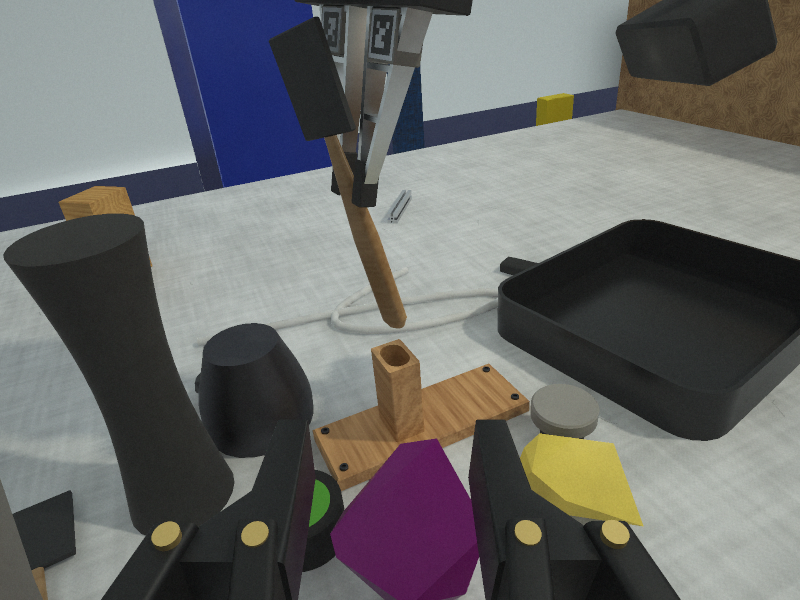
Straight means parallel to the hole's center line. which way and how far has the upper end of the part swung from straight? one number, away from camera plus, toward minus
+6.9°
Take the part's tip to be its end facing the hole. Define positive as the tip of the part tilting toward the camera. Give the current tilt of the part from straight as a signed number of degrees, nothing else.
6.9
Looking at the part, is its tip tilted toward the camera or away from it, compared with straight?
toward
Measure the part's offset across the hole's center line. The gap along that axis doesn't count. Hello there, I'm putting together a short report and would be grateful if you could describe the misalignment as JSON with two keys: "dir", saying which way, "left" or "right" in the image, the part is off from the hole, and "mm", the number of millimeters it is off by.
{"dir": "right", "mm": 2.6}
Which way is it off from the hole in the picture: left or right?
Right
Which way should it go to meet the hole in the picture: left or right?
Left
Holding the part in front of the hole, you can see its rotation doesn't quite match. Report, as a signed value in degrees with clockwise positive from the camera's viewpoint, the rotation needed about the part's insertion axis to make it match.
+22.6 degrees
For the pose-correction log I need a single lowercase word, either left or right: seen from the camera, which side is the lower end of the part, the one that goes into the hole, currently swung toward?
right
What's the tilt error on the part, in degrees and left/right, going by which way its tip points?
12.7° right
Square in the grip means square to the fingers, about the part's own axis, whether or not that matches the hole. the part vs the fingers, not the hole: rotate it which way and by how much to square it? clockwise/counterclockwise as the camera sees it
clockwise, 15.6°
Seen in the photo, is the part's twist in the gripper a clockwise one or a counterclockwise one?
It's a counterclockwise twist.
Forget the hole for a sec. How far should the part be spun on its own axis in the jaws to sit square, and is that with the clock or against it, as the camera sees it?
15.6 degrees with the clock
